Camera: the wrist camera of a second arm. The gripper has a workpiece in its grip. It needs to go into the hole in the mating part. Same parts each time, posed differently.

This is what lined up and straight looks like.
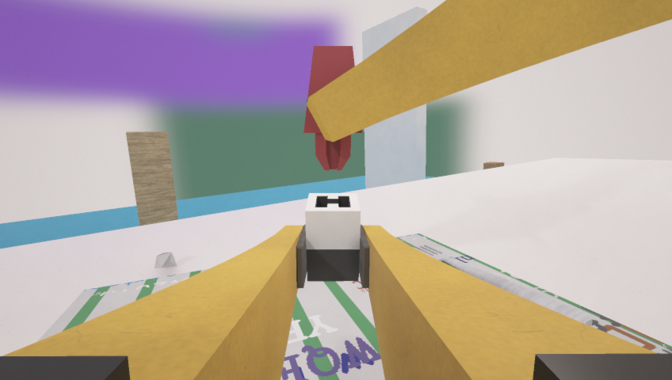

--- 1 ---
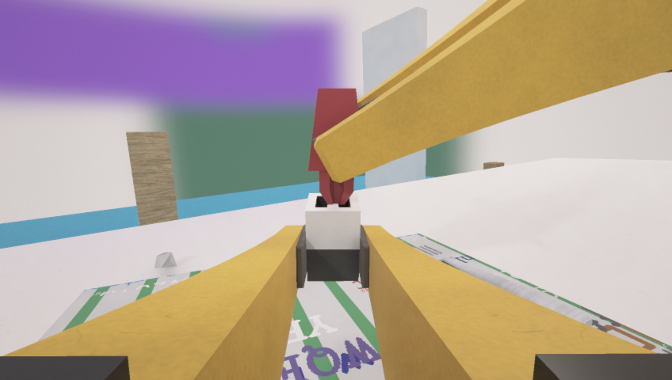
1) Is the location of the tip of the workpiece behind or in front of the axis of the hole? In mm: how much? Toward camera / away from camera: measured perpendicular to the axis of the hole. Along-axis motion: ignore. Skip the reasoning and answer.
In front, 1.0 mm

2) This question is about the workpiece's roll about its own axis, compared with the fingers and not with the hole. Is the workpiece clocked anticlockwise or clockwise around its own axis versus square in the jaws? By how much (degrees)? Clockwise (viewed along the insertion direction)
Clockwise, 3°

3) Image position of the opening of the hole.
x=332, y=201

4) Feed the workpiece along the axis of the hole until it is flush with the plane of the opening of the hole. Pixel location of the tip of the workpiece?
x=335, y=202

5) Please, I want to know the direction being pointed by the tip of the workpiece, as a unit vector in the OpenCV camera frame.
[-0.01, 0.95, 0.31]

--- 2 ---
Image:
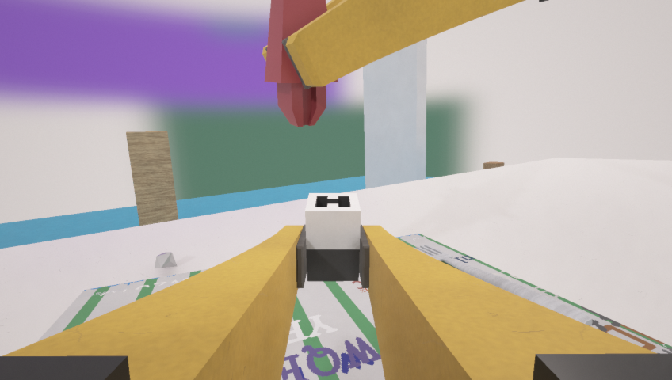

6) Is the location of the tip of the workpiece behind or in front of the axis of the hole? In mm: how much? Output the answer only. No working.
In front, 1.9 mm

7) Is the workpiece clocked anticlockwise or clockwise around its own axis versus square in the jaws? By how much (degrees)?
Anticlockwise, 3°

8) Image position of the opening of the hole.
x=332, y=201

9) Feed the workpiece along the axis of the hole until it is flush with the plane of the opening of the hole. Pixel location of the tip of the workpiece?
x=304, y=203

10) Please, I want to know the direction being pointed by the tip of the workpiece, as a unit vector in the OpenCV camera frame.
[-0.01, 0.93, 0.37]

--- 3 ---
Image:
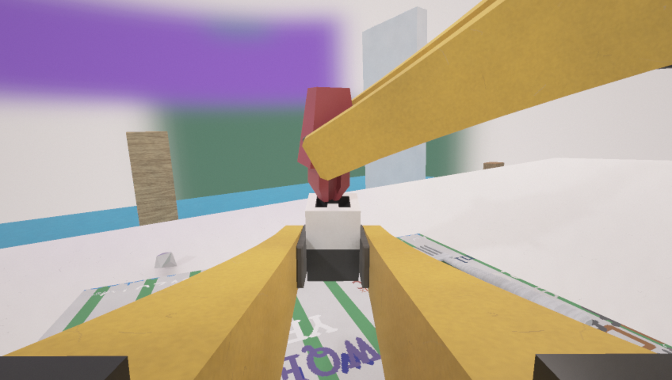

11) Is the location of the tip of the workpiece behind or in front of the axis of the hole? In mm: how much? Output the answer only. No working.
Behind, 1.3 mm

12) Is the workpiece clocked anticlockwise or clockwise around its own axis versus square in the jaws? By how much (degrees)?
Anticlockwise, 24°

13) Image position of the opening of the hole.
x=332, y=201

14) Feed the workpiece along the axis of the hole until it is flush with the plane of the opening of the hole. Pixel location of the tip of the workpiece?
x=328, y=199

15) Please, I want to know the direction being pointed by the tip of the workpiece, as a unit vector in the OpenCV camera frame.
[-0.01, 0.96, 0.27]

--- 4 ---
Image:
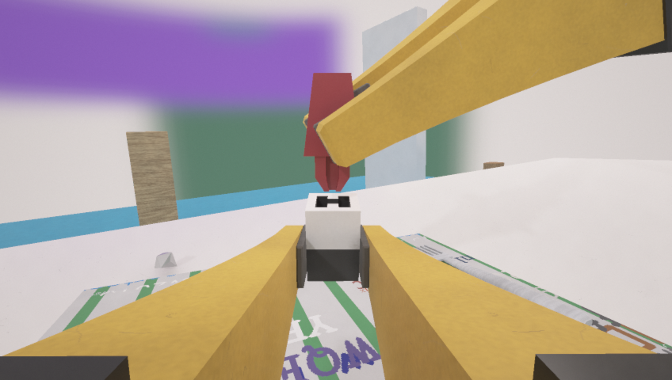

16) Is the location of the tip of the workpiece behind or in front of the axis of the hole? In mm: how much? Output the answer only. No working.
0.0 mm

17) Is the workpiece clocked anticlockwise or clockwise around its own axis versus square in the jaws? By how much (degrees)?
Clockwise, 14°

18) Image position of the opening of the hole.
x=332, y=201

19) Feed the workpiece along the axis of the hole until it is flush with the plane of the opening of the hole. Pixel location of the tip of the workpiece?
x=332, y=201

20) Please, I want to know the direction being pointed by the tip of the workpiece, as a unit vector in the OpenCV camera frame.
[0.00, 0.95, 0.31]

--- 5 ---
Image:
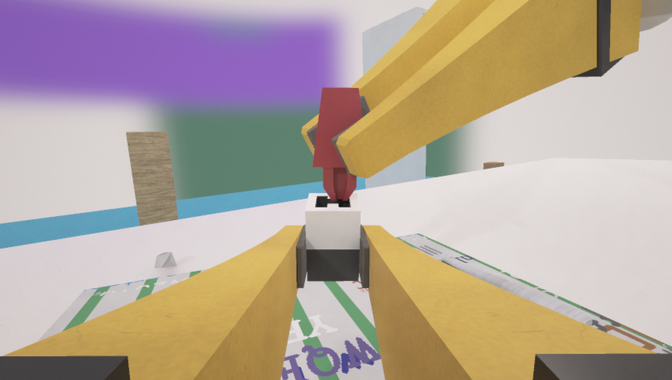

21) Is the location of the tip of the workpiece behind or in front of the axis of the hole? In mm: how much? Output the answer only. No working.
Behind, 2.3 mm

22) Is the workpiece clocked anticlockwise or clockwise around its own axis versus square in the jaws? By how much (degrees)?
Clockwise, 28°

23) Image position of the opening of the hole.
x=332, y=201

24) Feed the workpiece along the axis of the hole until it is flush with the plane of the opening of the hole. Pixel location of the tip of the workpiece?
x=339, y=198

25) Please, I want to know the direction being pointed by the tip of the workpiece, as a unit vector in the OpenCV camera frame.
[0.00, 0.95, 0.31]

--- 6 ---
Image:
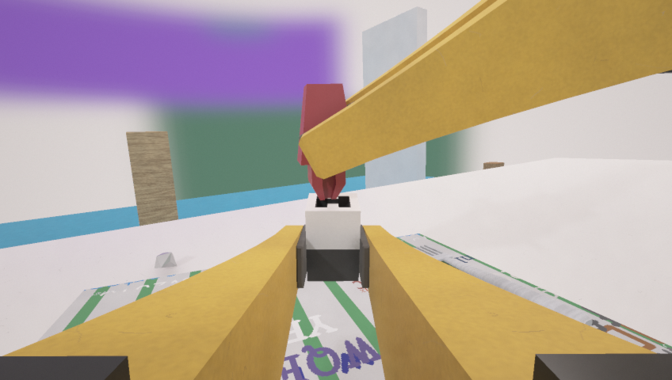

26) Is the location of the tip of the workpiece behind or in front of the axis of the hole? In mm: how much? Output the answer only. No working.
Behind, 0.1 mm

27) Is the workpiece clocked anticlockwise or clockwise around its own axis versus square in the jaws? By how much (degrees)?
Anticlockwise, 12°

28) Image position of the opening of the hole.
x=332, y=201

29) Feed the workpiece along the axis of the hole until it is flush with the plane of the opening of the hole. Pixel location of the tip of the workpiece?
x=326, y=201

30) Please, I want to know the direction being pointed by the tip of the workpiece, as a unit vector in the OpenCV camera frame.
[0.03, 0.97, 0.23]

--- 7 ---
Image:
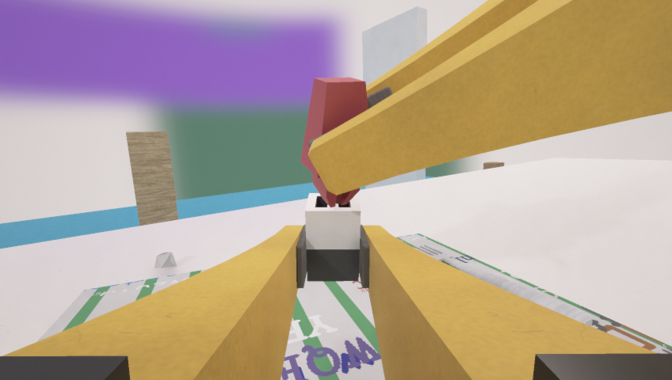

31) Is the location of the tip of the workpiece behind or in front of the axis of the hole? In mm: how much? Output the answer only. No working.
In front, 7.4 mm

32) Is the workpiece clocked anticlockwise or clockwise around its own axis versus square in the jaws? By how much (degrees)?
Anticlockwise, 26°

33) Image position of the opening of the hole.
x=332, y=201

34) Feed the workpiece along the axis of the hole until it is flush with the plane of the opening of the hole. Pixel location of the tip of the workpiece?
x=334, y=209

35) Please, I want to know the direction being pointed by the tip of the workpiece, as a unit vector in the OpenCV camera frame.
[-0.04, 0.89, 0.45]
